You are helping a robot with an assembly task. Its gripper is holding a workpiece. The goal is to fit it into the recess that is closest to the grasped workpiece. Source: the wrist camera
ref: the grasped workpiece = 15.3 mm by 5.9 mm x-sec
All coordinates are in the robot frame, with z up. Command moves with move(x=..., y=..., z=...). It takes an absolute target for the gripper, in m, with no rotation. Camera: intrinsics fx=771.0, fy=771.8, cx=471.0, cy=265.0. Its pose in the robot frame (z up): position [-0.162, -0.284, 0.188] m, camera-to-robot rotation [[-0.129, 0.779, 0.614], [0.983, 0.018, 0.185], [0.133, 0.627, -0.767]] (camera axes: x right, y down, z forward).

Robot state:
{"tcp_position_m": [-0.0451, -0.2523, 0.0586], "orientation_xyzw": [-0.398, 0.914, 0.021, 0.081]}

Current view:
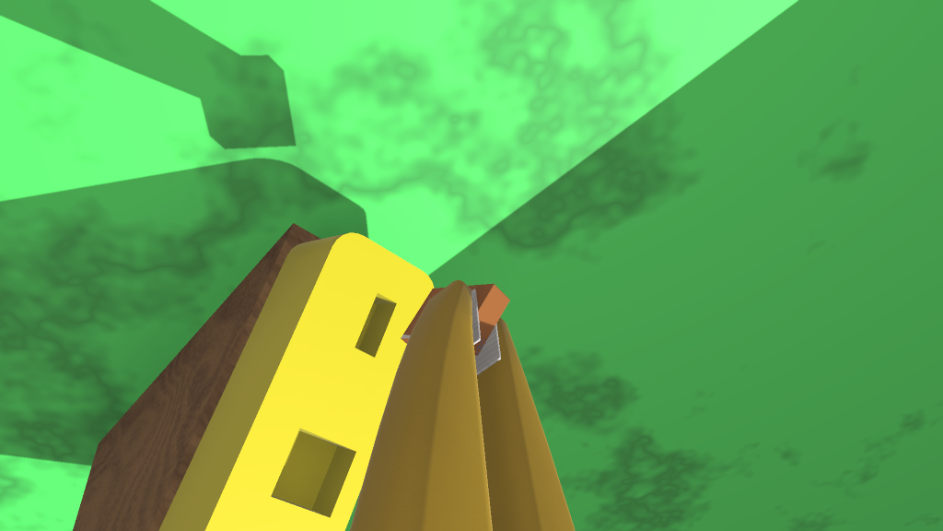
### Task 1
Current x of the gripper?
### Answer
-0.0451 m

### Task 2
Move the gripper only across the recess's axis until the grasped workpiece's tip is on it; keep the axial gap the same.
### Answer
move(x=-0.0445, y=-0.2526, z=0.0594)

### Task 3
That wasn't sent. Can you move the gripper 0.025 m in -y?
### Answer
move(x=-0.0451, y=-0.2773, z=0.0586)
